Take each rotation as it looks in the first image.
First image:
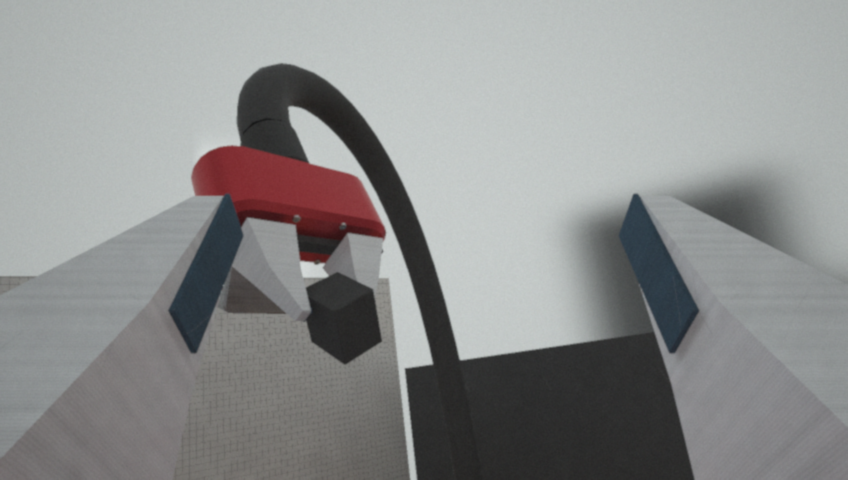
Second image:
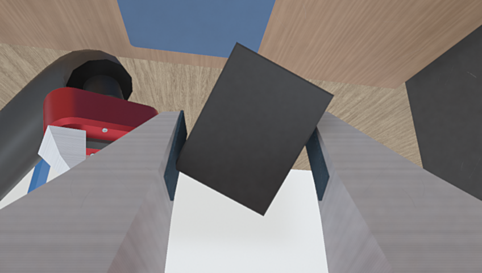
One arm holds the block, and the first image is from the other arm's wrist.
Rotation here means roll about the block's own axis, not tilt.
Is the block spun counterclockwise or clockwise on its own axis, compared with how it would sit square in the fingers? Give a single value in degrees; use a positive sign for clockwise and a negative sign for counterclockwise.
-28
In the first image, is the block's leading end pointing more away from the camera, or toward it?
toward
